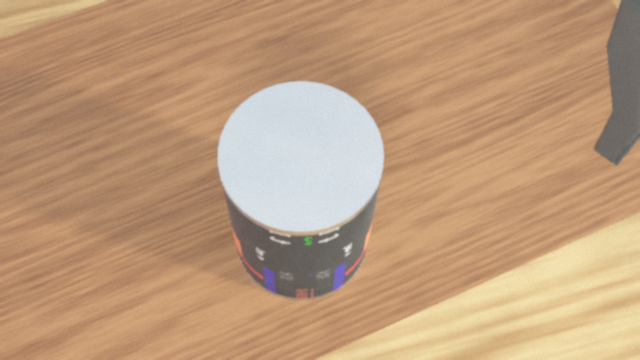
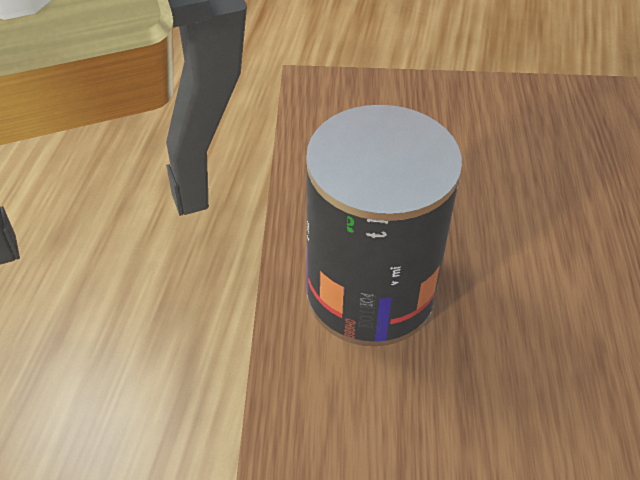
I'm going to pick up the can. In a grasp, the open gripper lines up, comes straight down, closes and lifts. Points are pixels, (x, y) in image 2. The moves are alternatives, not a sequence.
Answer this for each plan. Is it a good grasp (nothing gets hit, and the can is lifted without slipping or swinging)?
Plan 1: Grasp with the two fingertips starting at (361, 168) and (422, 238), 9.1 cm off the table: No.
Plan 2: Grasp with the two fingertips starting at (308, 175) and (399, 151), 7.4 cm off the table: No.
